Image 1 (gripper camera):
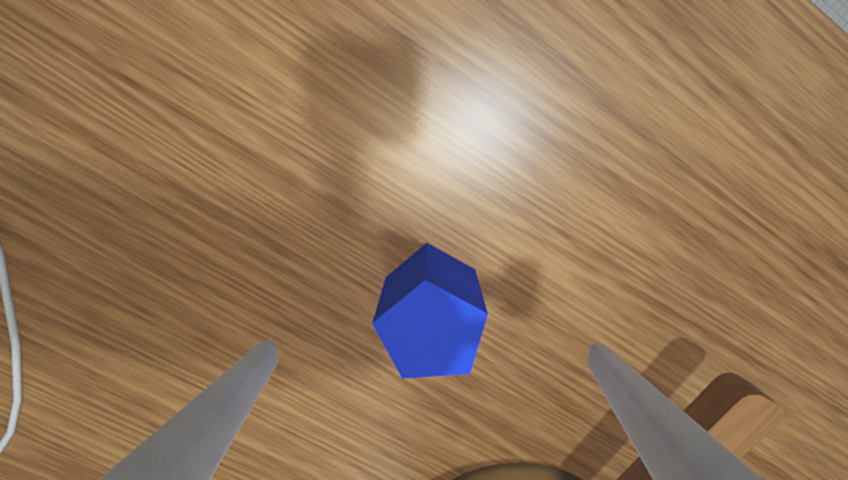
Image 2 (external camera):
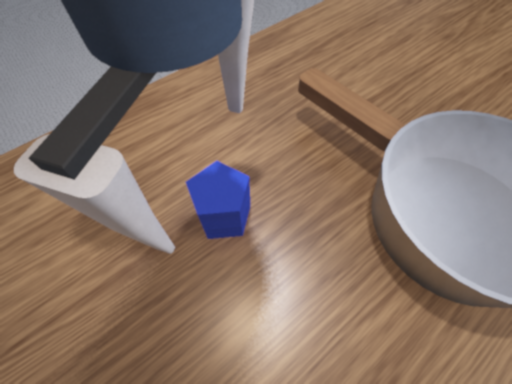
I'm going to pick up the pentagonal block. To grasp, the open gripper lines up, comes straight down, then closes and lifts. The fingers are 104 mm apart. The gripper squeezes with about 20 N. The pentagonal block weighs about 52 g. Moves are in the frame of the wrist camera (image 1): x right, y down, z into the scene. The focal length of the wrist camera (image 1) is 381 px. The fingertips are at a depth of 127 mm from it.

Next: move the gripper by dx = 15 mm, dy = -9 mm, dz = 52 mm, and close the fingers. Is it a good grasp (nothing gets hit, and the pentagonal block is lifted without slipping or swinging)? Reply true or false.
true
